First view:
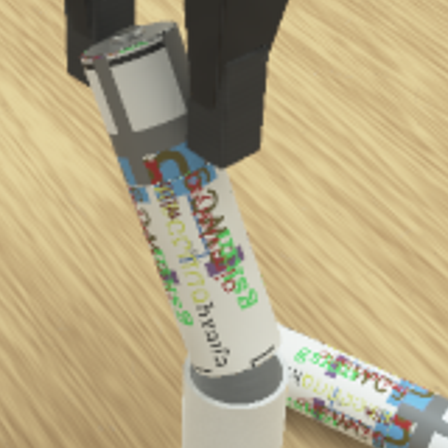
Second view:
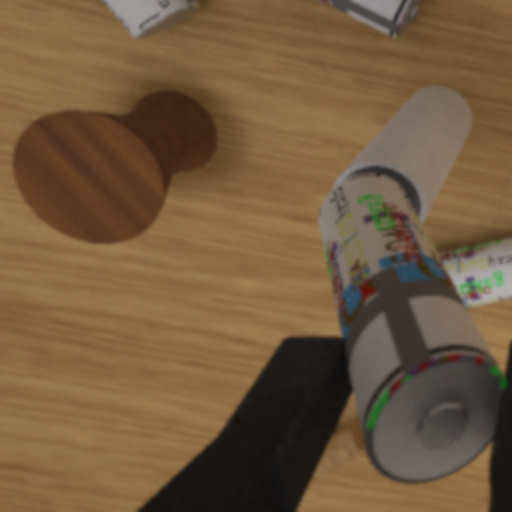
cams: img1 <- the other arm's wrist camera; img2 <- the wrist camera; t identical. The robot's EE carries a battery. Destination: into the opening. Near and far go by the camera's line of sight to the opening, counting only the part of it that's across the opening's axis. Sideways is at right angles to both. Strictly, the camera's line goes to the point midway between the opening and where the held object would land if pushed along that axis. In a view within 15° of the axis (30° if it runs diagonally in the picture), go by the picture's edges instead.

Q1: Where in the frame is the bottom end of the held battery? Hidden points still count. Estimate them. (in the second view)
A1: (364, 213)
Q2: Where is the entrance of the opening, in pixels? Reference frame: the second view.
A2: (379, 204)
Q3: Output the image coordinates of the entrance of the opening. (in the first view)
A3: (236, 370)
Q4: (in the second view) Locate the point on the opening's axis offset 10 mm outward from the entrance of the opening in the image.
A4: (363, 226)
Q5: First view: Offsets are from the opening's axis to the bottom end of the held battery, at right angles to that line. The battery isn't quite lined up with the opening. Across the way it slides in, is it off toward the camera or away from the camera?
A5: toward
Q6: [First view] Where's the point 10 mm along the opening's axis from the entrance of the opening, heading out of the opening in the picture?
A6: (238, 334)
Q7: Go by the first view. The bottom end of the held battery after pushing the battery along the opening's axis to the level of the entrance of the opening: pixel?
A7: (236, 375)
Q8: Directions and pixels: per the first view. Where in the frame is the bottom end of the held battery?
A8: (237, 353)
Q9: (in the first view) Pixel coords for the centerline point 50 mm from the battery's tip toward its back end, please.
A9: (155, 116)
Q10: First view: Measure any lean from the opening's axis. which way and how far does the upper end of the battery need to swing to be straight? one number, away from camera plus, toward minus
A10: -18°
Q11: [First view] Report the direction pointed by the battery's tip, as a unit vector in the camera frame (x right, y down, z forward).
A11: [0.33, 0.87, 0.36]
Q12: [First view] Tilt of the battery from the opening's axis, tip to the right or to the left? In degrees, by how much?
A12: Right, 21 deg
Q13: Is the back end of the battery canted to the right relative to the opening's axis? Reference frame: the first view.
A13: No
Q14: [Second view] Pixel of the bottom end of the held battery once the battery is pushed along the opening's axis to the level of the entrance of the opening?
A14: (374, 200)
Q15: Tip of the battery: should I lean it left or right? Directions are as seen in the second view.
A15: Right.
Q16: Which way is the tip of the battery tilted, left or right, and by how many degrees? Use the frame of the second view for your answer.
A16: Left, 21 degrees
